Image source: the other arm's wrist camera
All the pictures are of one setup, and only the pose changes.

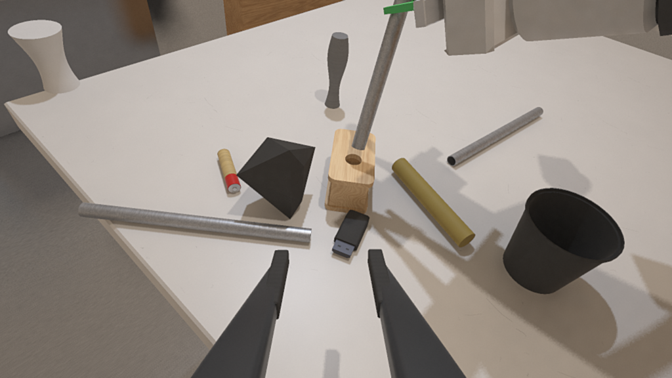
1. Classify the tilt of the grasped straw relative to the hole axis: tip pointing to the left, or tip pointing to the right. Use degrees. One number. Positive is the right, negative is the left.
-5.9
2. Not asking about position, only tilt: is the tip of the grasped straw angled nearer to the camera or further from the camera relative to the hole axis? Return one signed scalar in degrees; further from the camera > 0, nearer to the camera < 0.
-20.4
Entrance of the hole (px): [353, 159]
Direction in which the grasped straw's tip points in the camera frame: [-0.25, 0.87, 0.43]
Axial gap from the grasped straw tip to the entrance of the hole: 12.2 mm

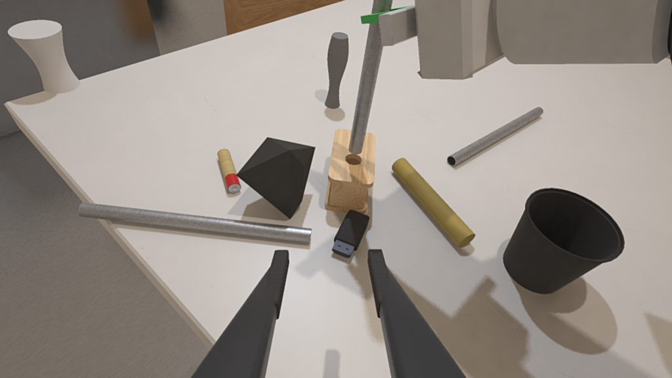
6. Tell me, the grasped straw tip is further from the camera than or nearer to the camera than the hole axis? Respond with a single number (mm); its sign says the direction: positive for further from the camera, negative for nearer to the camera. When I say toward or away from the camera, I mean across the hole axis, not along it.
0.0
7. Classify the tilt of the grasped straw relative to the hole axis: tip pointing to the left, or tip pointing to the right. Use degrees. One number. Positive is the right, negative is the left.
0.0
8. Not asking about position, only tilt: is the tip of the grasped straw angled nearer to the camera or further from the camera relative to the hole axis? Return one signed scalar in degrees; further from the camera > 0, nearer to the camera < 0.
0.0
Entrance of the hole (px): [353, 159]
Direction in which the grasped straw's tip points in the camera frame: [-0.11, 0.69, 0.71]
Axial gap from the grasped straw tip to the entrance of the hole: 9.6 mm

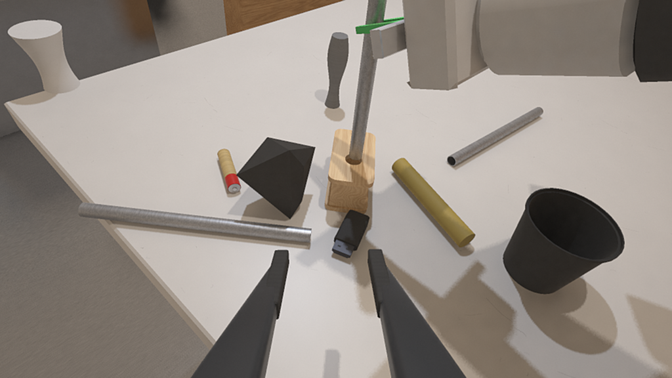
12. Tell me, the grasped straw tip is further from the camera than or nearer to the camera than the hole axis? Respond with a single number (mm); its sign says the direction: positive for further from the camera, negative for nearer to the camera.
3.0
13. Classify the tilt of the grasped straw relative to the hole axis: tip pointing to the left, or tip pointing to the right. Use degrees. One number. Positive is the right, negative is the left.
2.1
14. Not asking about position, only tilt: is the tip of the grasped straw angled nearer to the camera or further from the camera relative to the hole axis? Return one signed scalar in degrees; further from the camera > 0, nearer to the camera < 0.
-1.7
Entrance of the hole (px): [353, 159]
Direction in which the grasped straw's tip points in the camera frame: [-0.07, 0.72, 0.69]
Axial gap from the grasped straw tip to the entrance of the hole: 1.5 mm

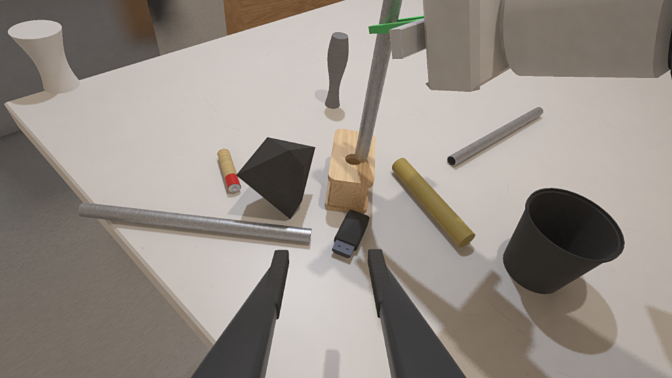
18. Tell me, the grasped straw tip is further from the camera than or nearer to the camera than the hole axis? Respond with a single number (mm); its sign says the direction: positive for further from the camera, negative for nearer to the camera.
2.3
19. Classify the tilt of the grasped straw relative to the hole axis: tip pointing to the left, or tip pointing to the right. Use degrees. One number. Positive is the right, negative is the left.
0.1
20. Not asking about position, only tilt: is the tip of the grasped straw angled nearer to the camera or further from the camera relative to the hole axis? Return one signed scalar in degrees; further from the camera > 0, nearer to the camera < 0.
0.1
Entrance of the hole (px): [353, 159]
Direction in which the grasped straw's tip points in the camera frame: [-0.10, 0.69, 0.72]
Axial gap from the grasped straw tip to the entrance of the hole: 4.0 mm

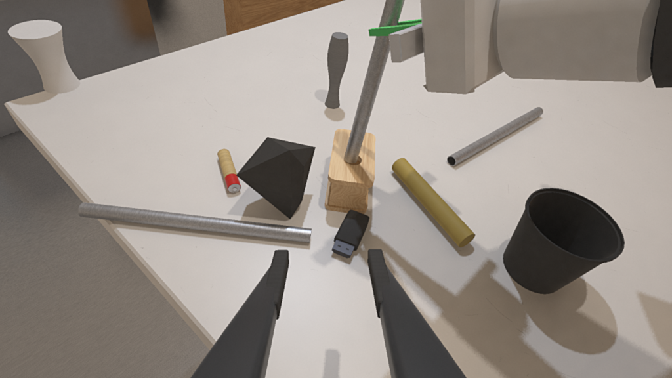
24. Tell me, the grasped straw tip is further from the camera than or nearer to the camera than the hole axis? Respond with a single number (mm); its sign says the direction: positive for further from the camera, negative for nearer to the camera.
-1.3
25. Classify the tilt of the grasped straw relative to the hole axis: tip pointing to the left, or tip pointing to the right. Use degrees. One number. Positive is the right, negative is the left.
-4.6
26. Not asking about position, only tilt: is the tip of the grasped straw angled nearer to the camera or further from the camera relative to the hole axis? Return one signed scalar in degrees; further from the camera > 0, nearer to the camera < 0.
-5.6
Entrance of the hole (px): [353, 159]
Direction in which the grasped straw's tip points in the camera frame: [-0.20, 0.74, 0.64]
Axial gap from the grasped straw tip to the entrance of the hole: 0.8 mm

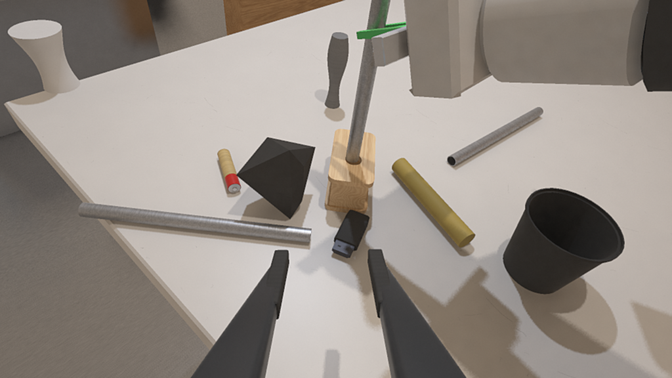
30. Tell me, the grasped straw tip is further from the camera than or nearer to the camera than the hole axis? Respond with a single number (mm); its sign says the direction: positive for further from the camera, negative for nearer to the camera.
1.1
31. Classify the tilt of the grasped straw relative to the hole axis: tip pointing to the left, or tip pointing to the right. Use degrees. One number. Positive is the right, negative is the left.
0.0
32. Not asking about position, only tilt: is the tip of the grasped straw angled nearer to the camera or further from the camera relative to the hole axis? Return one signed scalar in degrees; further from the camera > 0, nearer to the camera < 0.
0.0
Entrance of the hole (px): [353, 159]
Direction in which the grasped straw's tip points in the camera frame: [-0.11, 0.69, 0.71]
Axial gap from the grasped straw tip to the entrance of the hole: 0.1 mm

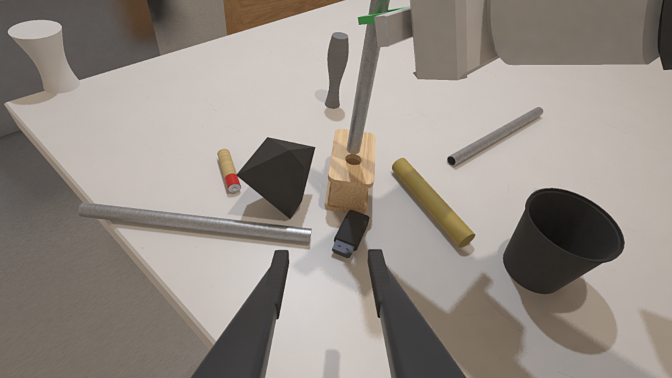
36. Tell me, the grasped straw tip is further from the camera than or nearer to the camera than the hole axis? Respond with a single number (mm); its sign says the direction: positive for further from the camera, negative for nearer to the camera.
1.3
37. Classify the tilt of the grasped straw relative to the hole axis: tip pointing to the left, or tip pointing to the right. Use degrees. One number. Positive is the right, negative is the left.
0.0
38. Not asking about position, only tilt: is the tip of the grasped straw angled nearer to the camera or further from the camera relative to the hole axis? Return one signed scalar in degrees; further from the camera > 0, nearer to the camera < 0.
0.0
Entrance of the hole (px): [353, 159]
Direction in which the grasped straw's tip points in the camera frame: [-0.11, 0.69, 0.71]
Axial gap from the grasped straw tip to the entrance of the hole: 8.3 mm

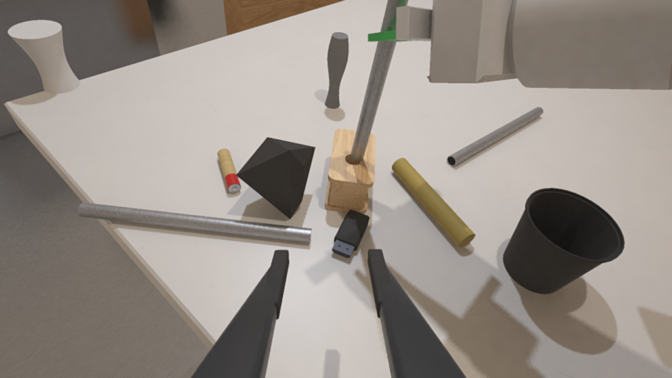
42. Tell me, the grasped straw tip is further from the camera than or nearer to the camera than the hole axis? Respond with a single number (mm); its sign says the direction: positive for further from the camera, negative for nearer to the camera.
3.0
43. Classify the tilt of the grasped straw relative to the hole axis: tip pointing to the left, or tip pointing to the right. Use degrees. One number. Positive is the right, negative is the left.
-2.6
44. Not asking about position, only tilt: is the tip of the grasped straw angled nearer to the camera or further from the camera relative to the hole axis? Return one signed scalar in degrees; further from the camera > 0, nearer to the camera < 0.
5.5
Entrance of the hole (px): [353, 159]
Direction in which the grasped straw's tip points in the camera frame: [-0.13, 0.61, 0.78]
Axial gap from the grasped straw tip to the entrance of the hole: 0.7 mm
